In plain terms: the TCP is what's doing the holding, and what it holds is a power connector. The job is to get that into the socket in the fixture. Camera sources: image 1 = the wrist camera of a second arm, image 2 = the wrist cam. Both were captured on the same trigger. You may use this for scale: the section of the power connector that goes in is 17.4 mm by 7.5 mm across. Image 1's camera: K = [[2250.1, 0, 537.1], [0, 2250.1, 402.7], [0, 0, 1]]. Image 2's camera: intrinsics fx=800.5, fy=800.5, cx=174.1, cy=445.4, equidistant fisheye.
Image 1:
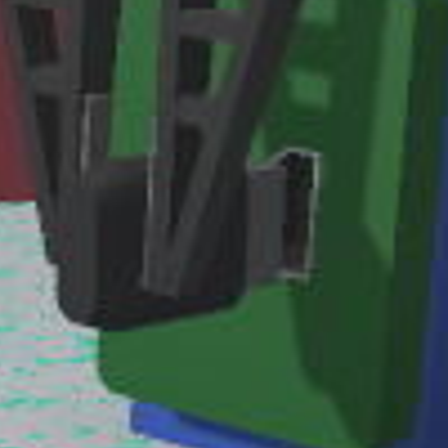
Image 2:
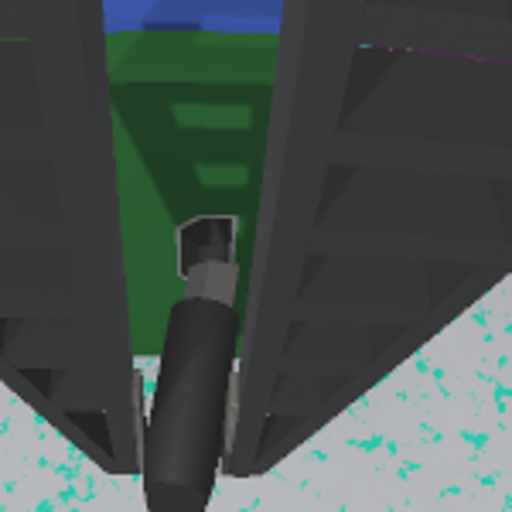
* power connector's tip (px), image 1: (266, 220)
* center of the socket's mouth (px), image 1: (288, 211)
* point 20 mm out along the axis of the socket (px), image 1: (204, 224)
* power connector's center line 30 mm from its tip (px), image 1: (107, 247)
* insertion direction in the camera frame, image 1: [0.51, -0.16, 0.85]
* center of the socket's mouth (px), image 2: (205, 252)
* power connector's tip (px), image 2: (212, 289)
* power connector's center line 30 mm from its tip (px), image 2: (180, 467)
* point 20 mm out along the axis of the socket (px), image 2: (205, 359)
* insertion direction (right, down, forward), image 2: [0.02, -0.92, 0.39]
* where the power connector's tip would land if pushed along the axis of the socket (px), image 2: (212, 254)
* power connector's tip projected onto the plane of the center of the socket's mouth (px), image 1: (294, 216)
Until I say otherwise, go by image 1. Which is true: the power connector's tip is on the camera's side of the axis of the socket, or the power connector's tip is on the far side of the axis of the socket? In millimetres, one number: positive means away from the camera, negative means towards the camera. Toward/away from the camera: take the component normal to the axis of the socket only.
-0.9
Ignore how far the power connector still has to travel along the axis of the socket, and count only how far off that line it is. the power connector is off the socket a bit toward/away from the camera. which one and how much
toward, 0.9 mm
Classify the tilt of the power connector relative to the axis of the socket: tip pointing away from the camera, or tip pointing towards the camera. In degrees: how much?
towards, 9°
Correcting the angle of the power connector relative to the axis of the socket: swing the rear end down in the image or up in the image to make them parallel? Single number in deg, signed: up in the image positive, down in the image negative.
1
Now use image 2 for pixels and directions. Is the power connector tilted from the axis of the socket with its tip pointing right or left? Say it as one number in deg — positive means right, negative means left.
9
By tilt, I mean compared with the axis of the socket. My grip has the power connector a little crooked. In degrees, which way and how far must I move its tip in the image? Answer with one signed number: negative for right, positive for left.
9°
